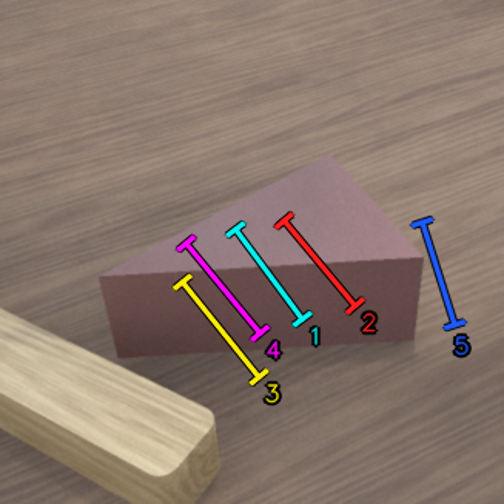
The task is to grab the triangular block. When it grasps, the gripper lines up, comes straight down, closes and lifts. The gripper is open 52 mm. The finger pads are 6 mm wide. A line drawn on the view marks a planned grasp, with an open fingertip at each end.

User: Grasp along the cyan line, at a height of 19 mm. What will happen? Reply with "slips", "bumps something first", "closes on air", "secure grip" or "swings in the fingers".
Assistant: secure grip
